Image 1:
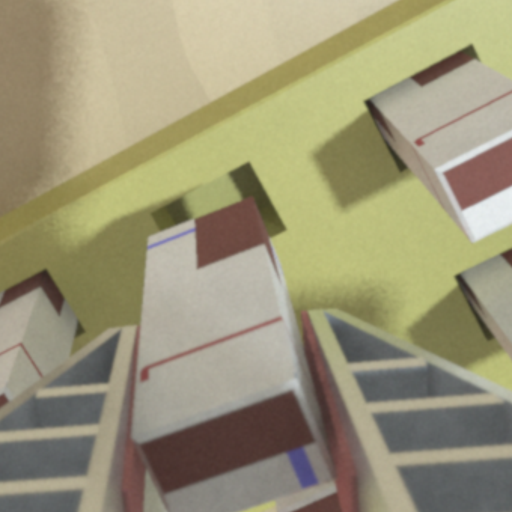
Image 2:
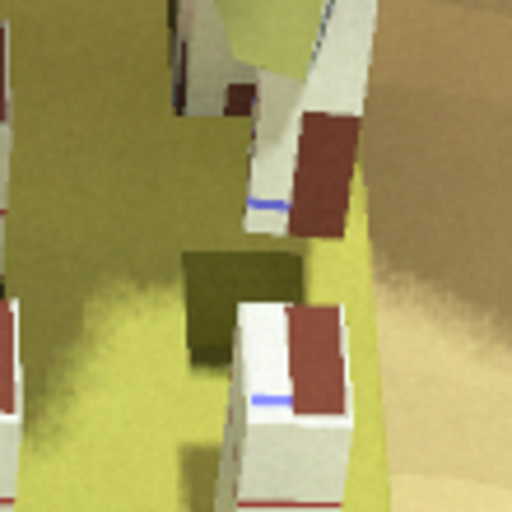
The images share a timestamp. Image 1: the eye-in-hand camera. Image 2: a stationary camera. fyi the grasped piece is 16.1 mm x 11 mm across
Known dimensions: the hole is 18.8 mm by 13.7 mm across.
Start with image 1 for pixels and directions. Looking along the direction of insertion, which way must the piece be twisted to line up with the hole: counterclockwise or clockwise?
counterclockwise
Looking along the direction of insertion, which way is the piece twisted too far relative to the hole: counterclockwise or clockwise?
clockwise
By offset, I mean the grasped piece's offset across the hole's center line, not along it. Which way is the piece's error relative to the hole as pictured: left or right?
Left
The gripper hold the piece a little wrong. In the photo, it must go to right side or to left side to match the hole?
Right side
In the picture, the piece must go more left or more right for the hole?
More right
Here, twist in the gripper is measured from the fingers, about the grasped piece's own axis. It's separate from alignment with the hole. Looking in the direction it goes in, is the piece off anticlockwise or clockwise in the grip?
anticlockwise
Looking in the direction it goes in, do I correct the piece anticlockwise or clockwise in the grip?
clockwise
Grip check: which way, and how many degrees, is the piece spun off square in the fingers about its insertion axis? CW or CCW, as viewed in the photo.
CCW 16.6°
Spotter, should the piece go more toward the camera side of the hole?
No
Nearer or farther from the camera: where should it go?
farther
